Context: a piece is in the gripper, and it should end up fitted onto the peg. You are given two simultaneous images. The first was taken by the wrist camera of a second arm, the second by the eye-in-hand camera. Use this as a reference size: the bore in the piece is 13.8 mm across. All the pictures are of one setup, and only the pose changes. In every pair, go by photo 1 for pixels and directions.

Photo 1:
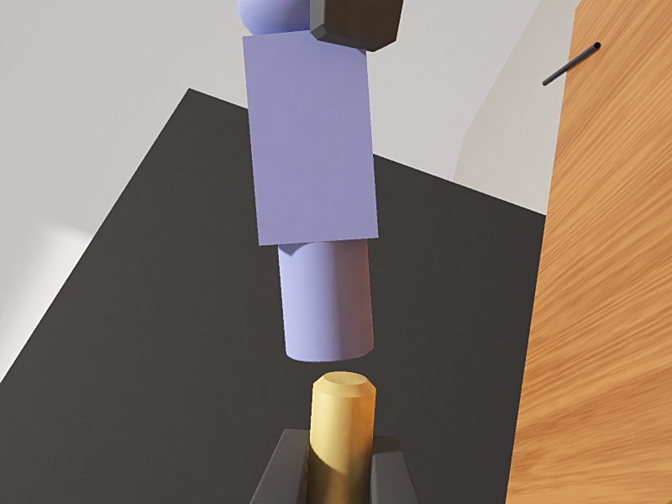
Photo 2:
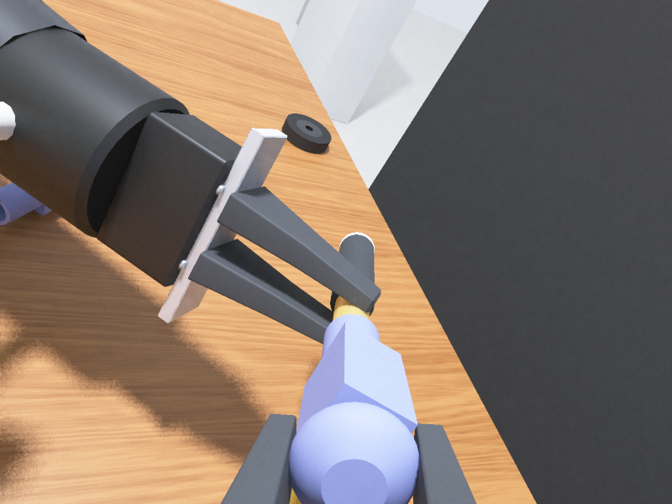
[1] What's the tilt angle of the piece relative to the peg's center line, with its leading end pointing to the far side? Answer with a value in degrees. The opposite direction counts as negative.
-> 1

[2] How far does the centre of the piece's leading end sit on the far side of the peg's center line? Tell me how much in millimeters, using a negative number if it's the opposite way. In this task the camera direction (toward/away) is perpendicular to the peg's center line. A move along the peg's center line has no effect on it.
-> -0.8
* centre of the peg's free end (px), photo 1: (345, 377)
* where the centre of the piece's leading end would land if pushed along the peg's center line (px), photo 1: (328, 377)

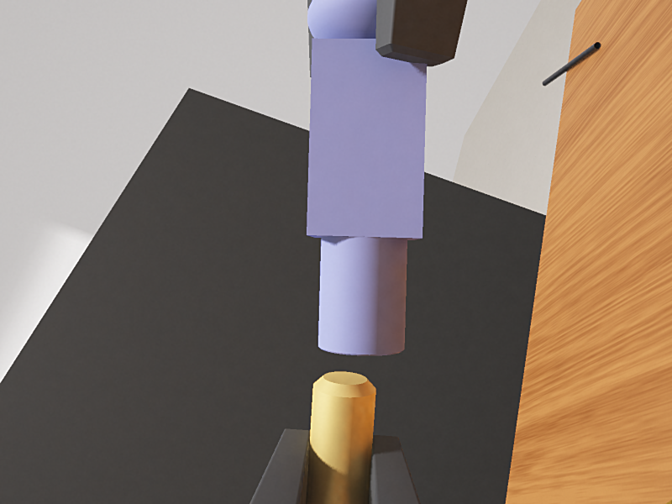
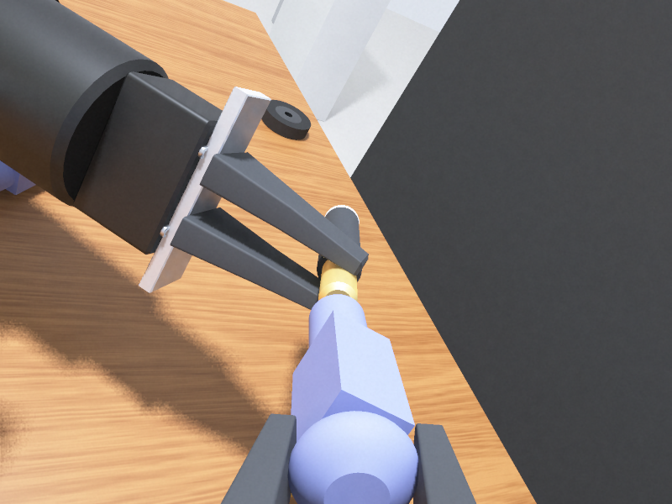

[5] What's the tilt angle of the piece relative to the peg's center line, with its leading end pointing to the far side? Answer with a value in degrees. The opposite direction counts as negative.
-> -3

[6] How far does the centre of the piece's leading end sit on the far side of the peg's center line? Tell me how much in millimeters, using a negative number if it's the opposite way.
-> 1.5
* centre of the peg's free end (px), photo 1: (345, 377)
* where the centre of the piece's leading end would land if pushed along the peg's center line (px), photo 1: (359, 377)

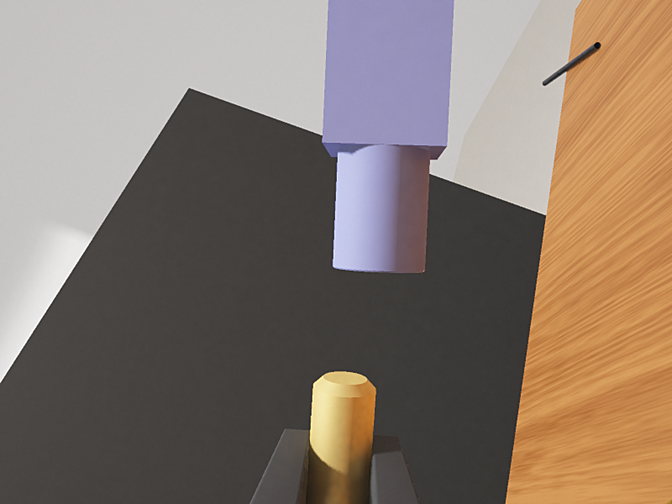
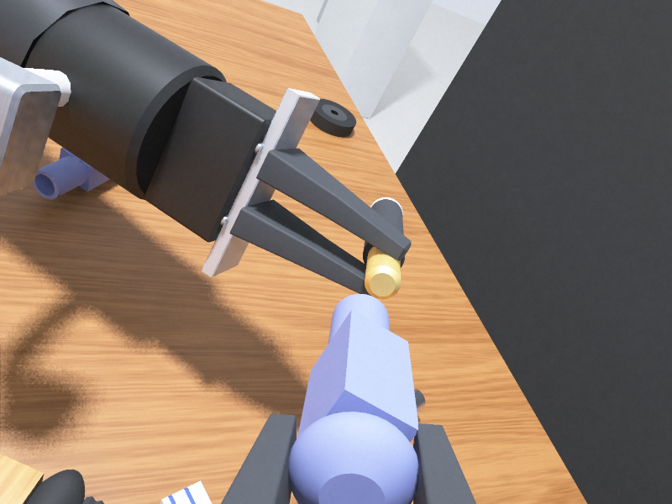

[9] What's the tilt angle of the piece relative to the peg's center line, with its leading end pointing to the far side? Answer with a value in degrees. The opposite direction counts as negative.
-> -2

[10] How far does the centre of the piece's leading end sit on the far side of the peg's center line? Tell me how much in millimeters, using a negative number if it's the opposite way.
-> -4.6
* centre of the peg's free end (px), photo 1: (345, 377)
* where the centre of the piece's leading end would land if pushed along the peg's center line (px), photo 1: (370, 386)

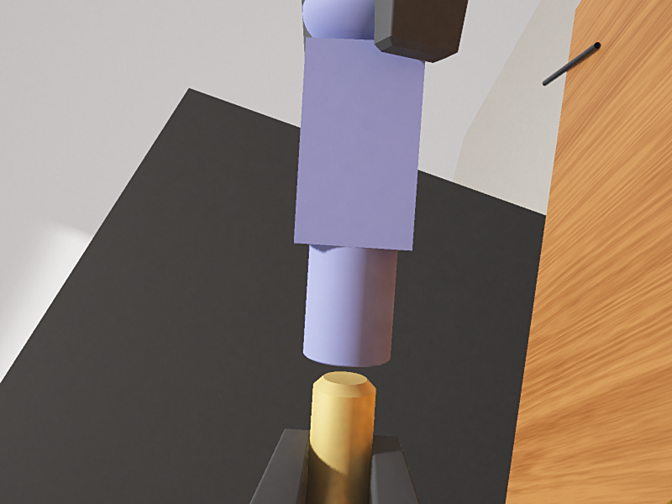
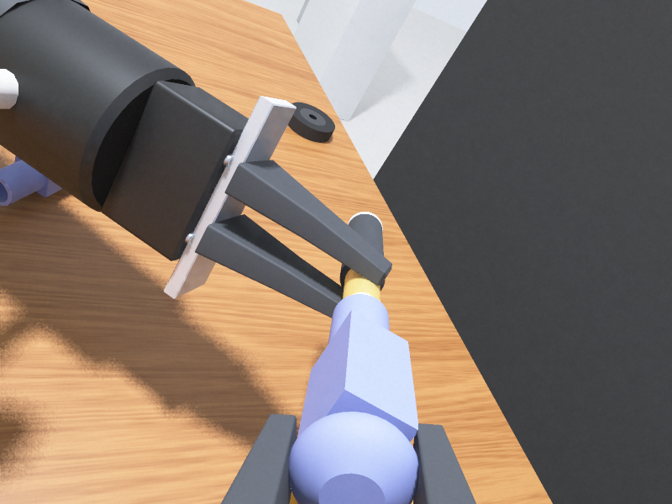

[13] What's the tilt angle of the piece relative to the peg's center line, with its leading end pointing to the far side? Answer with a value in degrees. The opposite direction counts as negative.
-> 0

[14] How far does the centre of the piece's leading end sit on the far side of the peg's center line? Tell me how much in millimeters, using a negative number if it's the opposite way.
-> 0.0
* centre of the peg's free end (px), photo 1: (345, 377)
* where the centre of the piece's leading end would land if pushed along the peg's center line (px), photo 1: (345, 377)
